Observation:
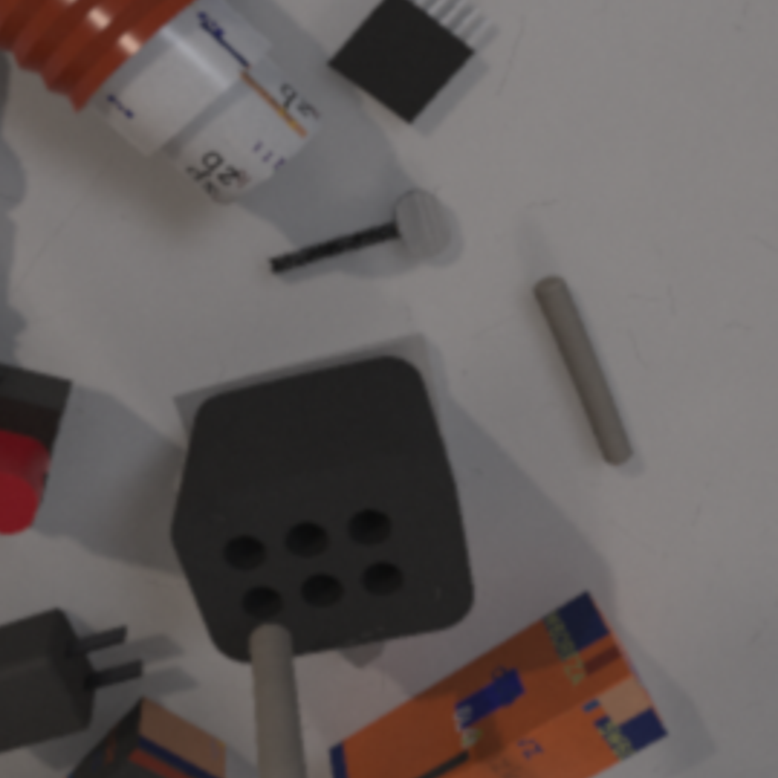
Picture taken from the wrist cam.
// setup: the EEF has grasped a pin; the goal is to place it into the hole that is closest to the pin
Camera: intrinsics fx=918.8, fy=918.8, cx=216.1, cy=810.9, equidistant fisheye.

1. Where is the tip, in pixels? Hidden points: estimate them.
(270, 638)
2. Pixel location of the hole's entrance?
(262, 604)
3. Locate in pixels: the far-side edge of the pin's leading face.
(269, 651)
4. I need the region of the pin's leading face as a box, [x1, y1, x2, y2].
[254, 625, 286, 651]
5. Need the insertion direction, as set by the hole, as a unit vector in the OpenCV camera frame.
[0.07, -0.75, 0.66]
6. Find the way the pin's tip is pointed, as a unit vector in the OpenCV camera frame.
[-0.01, -0.72, 0.69]
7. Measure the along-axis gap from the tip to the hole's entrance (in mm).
11.6
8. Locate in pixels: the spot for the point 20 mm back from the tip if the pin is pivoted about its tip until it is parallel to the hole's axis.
(267, 704)
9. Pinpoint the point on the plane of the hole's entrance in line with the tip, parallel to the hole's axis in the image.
(271, 604)
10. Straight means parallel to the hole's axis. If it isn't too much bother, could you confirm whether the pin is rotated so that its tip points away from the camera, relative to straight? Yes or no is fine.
Yes
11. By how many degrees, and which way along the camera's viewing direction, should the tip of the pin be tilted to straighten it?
3° toward the camera
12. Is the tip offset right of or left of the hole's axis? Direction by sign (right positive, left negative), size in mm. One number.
2.0
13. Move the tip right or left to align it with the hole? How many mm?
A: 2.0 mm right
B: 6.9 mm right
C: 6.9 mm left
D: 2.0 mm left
D
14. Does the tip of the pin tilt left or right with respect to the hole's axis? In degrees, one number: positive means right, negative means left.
-4
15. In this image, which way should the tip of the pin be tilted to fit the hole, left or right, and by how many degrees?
Right, 4 degrees
